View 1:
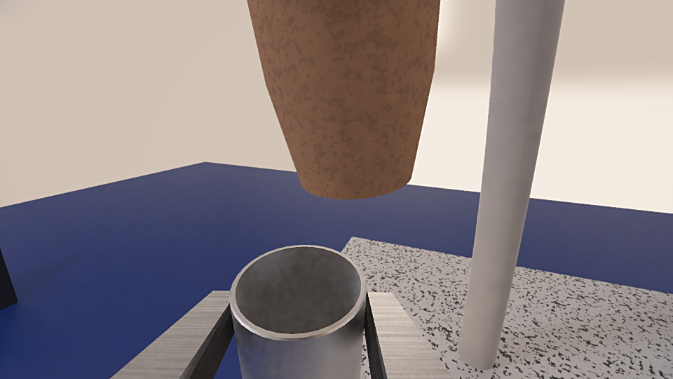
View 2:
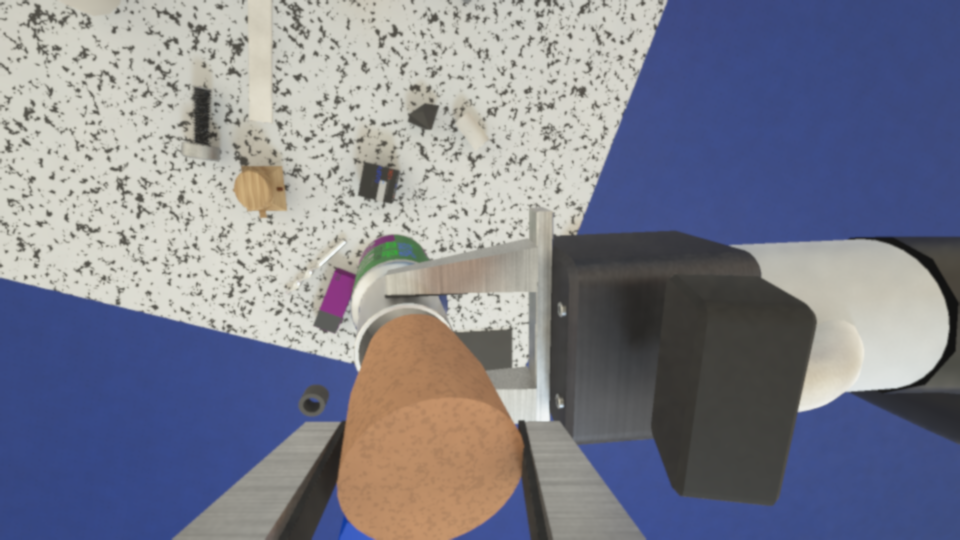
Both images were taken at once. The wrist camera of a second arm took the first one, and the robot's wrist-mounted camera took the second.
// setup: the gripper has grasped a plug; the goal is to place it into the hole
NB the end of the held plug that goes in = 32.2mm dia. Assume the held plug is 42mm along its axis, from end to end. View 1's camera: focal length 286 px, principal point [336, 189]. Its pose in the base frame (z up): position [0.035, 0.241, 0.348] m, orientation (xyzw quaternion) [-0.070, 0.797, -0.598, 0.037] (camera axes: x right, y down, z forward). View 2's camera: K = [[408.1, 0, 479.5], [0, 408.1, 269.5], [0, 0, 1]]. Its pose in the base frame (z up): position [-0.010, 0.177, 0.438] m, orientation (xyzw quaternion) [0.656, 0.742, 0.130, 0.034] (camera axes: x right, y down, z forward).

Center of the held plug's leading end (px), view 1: [355, 175]
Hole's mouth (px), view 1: [299, 281]
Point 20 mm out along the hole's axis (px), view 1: [297, 216]
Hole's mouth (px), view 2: [406, 352]
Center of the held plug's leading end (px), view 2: [413, 354]
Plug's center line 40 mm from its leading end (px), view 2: [434, 468]
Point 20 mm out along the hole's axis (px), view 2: [410, 380]
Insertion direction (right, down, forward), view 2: [-0.23, -0.24, 0.94]
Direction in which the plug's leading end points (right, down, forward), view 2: [-0.25, -0.34, 0.91]
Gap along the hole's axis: 31.0 mm
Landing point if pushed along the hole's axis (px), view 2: [406, 315]
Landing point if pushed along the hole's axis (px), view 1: [350, 284]
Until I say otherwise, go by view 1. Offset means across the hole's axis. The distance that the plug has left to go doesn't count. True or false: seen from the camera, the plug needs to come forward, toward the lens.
False
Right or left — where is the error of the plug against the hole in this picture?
Right
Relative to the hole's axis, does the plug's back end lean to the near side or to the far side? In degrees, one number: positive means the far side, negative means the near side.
-1
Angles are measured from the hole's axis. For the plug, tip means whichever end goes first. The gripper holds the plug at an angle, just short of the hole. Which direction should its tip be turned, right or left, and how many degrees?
Left, 6 degrees
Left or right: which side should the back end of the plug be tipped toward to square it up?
Right
